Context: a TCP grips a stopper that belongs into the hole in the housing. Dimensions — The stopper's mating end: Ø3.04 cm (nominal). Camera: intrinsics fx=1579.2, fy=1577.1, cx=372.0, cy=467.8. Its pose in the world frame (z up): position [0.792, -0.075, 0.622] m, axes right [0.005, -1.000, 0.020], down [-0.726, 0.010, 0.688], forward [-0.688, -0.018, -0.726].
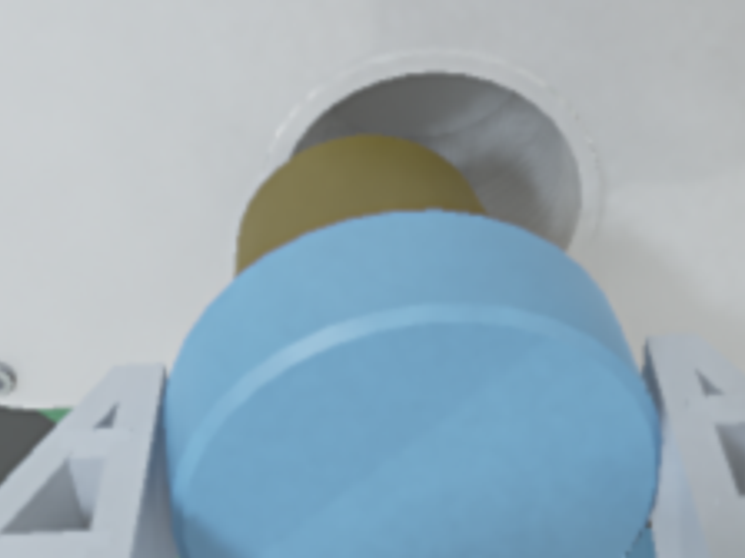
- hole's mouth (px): (429, 208)
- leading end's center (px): (360, 243)
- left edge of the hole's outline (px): (278, 216)
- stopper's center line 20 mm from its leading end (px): (388, 365)
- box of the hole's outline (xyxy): [278, 72, 581, 326]
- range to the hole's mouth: 16.4 cm
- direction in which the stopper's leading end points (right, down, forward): [-0.14, -0.68, 0.72]
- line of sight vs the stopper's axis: 35.6°
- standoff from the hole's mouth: 1.6 mm
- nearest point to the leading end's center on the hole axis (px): (430, 217)
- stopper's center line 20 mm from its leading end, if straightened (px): (363, 367)
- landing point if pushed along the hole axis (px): (360, 234)
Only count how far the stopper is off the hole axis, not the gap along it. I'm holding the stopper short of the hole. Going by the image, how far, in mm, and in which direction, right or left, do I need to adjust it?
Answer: 7.3 mm, right
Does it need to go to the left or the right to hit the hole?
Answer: right
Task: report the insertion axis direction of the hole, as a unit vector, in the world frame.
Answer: [0.00, 0.00, -1.00]
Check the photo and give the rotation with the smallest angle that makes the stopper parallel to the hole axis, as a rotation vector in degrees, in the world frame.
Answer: [-7, 0, 0]
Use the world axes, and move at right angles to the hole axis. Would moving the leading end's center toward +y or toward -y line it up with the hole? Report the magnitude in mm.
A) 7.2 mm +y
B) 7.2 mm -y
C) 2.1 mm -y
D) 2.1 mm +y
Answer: B
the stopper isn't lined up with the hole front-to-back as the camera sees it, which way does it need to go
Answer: forward, toward the camera
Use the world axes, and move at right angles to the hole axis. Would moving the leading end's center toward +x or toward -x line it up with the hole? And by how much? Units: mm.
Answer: 3.2 mm +x
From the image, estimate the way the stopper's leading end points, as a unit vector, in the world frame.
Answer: [-0.01, 0.12, -0.99]
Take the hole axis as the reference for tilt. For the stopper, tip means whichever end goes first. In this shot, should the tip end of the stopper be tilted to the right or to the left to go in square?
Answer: It should be tilted to the right.
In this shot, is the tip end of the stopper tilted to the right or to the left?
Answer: It's tilted to the left.
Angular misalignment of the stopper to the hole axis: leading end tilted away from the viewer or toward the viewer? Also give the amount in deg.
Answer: 0.0°
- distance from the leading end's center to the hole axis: 7.8 mm
